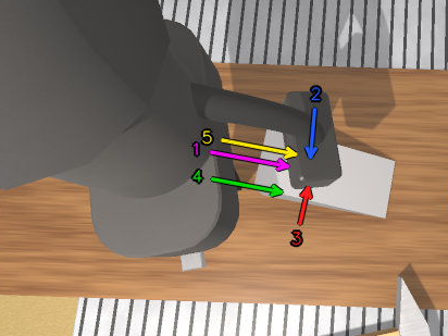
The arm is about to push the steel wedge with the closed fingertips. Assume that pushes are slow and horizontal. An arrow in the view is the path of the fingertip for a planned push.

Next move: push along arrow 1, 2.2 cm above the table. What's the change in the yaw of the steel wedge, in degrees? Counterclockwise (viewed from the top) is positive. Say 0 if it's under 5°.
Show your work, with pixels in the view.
The push goes from (211, 152) to (287, 166).
In the view, it goes mostly right.
The center of mass is at (311, 172).
The push's line passes through the center of mass.
Pushing right, through the center of mass, slides it with almost no turn.
Answer: 0
